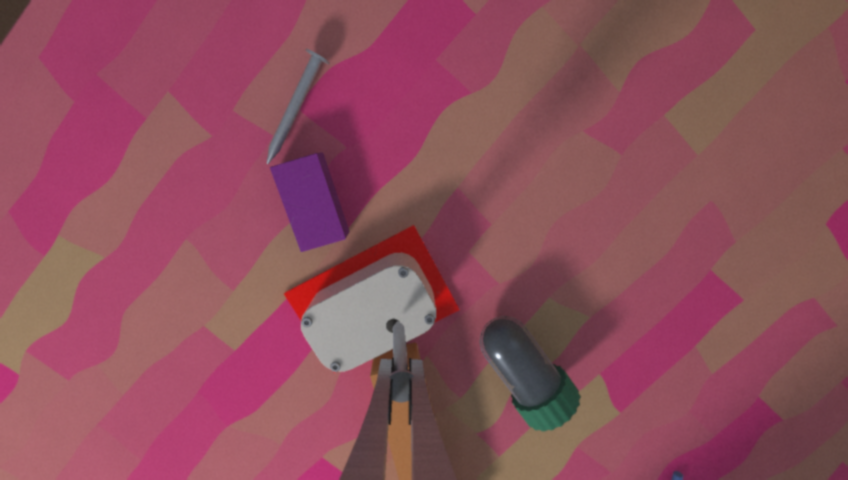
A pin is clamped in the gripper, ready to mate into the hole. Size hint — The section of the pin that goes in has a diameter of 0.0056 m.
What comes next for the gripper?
Tilt the pin's back end 2.4 degrees left, pivoting on its leading end. Shift the pin 2 mm left and 4 mm away from the camera. Then slide it straight in.
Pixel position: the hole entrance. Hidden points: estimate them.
[393, 325]
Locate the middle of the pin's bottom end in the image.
[398, 321]
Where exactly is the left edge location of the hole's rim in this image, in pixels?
[385, 325]
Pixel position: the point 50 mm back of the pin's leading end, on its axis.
[401, 376]
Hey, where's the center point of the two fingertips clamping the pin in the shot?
[401, 368]
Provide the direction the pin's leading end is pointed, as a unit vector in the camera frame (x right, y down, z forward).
[-0.07, -0.23, 0.97]
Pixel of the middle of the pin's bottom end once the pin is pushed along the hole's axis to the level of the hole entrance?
[398, 319]
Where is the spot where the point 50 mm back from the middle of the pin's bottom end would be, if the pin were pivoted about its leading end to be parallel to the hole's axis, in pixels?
[395, 376]
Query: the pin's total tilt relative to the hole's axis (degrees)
2.4 degrees
